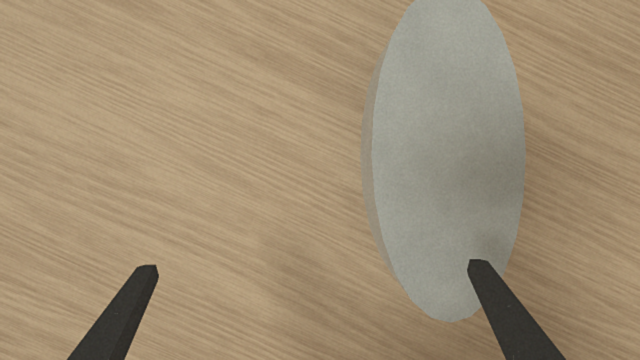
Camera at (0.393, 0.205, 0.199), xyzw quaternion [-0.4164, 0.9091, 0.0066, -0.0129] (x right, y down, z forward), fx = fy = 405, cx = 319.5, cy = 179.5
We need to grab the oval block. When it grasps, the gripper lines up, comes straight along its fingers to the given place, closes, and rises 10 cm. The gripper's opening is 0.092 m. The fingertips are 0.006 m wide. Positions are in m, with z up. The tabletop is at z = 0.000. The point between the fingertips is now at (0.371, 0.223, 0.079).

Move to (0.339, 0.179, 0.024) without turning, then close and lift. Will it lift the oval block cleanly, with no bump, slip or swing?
Yes

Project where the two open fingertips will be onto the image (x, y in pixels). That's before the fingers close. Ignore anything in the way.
(332, 227) and (541, 224)

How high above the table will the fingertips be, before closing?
0.024 m

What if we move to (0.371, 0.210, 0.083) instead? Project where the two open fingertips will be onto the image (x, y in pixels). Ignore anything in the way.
(188, 242) and (508, 237)

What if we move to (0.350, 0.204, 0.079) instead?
(254, 280) and (562, 275)
